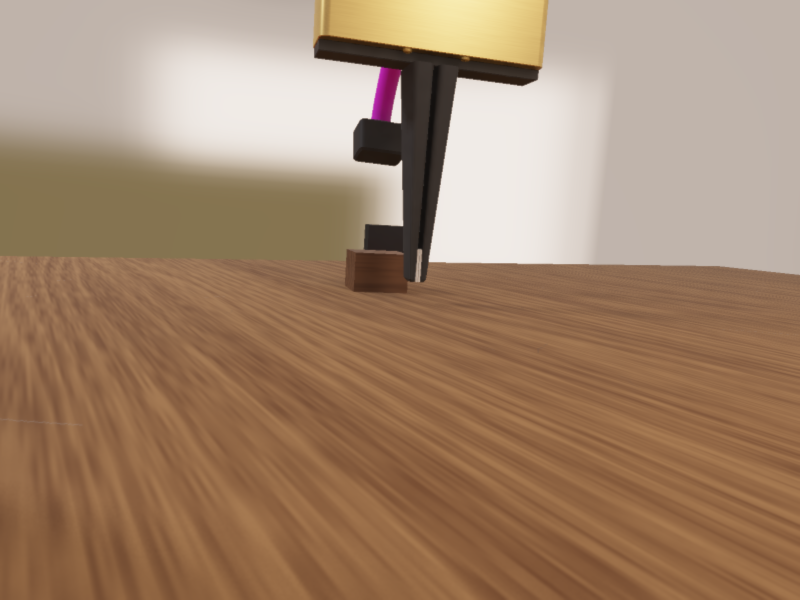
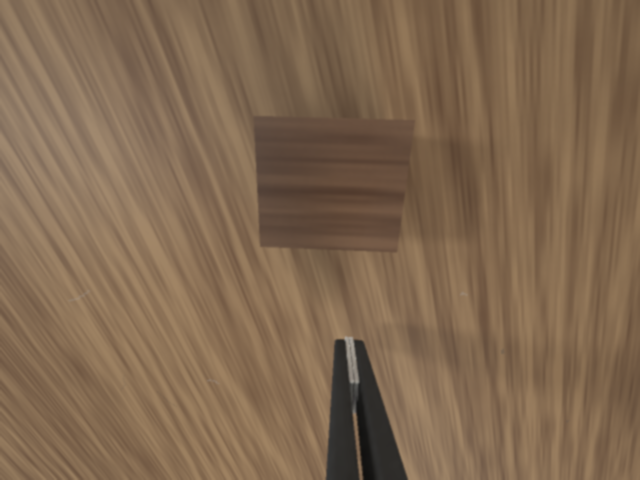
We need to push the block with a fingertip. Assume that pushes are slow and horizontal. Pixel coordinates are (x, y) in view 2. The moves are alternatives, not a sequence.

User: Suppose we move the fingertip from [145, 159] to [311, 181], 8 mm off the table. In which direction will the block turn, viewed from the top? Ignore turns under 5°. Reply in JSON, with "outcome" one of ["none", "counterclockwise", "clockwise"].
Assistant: {"outcome": "none"}

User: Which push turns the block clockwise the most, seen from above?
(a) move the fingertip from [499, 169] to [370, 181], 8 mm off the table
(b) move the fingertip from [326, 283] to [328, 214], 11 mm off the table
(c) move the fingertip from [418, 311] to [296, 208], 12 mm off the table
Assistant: (c)

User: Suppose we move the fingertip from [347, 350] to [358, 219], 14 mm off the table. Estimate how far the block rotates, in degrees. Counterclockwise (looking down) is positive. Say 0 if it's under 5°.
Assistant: 12

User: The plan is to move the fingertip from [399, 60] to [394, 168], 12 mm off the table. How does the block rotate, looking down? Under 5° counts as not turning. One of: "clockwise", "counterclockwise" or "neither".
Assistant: clockwise

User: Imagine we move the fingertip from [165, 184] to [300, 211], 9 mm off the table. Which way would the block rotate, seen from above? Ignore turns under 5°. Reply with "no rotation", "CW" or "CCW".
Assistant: CCW

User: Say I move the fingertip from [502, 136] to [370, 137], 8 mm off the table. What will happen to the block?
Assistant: It slides, and turns counterclockwise by about 15° (seen from above).

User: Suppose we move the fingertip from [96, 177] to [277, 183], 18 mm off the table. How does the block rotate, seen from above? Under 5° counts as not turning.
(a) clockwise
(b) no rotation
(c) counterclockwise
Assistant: b

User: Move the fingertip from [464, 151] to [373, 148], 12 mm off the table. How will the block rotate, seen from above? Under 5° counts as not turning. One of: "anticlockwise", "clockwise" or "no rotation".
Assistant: anticlockwise

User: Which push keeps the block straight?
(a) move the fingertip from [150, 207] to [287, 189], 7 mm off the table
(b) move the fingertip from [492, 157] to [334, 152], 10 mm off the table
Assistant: (a)
